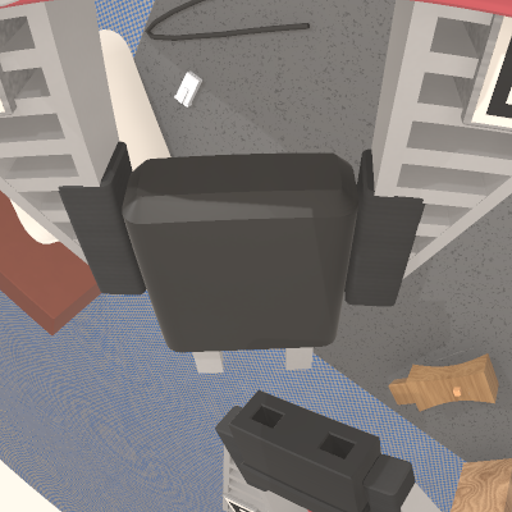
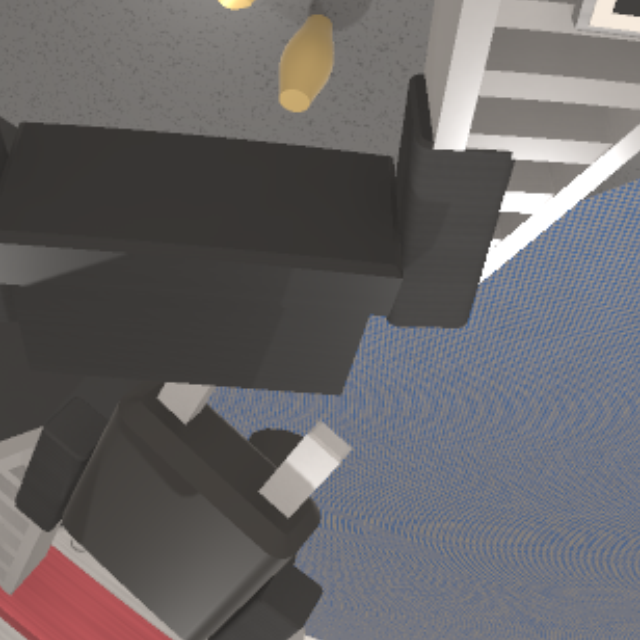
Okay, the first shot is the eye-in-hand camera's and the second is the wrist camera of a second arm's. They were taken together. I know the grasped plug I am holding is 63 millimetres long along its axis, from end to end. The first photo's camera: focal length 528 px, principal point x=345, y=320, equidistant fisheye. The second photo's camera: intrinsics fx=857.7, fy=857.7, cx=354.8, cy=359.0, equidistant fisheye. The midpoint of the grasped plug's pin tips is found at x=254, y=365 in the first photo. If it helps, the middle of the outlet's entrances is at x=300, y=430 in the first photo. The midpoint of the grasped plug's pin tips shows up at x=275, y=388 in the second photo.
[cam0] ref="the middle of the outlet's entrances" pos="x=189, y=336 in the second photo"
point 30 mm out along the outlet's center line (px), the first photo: x=277, y=346
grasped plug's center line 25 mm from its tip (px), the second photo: x=211, y=475
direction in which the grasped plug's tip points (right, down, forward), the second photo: [0.49, -0.59, -0.64]
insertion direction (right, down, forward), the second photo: [0.19, -0.53, -0.82]
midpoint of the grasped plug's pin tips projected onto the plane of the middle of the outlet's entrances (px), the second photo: x=289, y=326
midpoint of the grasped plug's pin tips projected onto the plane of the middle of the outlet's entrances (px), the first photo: x=268, y=406
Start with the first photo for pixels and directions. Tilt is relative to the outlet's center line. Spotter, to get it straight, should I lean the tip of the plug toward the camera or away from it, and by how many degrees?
Toward the camera, 20°
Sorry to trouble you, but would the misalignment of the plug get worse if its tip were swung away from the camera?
Yes
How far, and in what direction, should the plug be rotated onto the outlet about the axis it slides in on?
36 degrees clockwise
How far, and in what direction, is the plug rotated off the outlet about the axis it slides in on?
36 degrees counterclockwise
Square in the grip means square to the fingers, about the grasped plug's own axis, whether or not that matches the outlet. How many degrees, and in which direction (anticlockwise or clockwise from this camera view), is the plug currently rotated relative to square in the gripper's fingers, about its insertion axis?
6°, anticlockwise
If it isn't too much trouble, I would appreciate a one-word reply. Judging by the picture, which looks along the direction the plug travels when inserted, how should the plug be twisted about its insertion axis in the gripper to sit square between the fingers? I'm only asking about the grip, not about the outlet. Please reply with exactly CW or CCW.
CW
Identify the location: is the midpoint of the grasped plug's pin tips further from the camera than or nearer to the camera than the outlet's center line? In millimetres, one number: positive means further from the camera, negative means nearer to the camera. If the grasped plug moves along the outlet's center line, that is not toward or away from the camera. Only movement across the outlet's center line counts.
11
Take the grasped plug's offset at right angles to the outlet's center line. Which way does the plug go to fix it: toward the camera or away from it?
Toward the camera, 11 mm.
